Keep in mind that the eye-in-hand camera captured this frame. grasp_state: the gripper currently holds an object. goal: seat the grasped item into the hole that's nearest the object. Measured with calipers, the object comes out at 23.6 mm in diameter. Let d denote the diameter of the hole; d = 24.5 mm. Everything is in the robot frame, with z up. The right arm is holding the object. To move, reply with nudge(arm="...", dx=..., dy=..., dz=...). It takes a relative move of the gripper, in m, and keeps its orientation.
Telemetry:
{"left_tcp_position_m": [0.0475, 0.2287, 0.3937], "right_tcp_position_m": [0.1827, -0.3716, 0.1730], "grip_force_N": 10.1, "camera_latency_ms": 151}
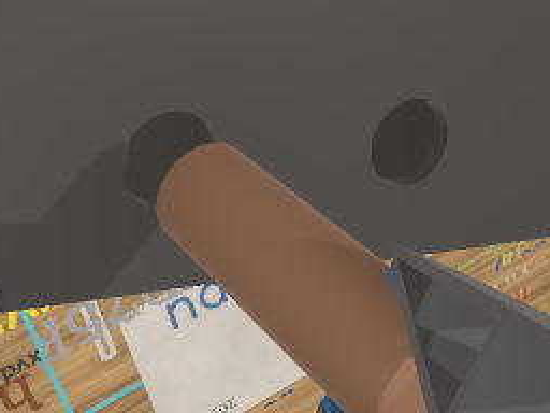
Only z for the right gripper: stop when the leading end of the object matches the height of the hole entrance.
nudge(arm="right", dx=0.0000, dy=0.0000, dz=-0.0176)

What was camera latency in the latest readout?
151 ms
